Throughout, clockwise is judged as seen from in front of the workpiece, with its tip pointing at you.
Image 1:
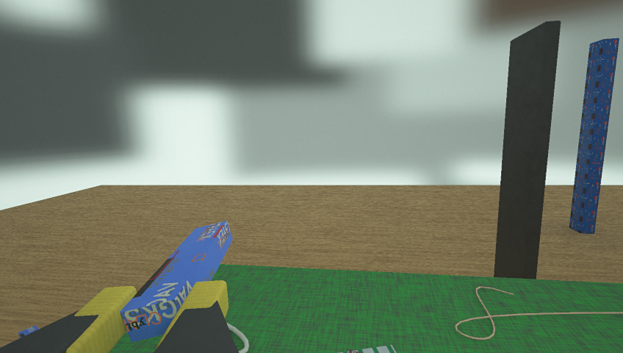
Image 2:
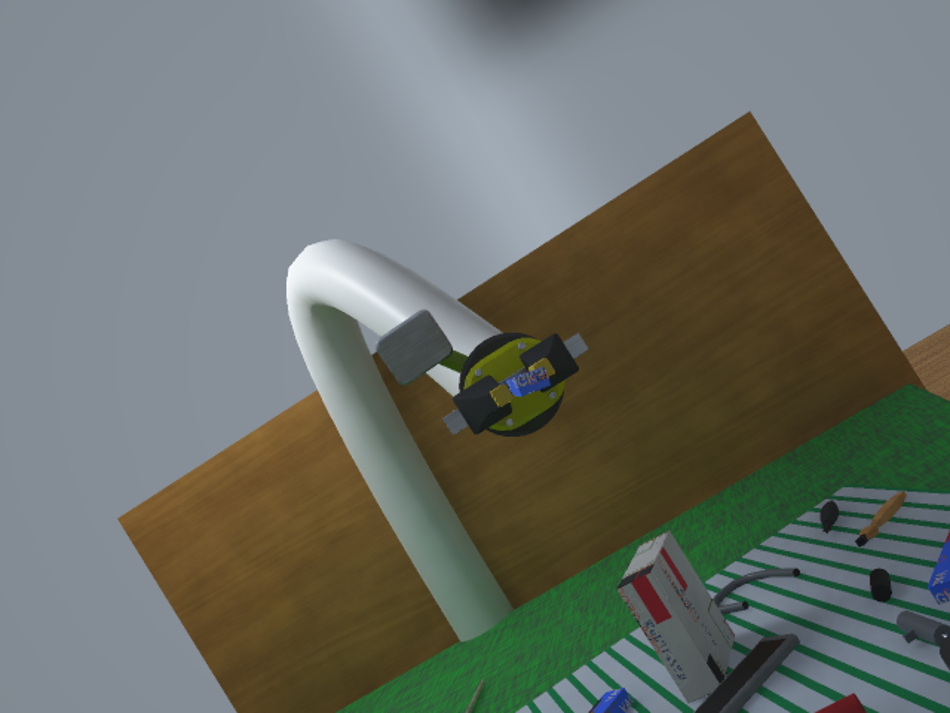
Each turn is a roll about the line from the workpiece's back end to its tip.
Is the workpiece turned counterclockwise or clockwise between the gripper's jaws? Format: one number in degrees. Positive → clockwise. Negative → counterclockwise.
11
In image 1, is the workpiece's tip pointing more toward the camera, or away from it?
Away
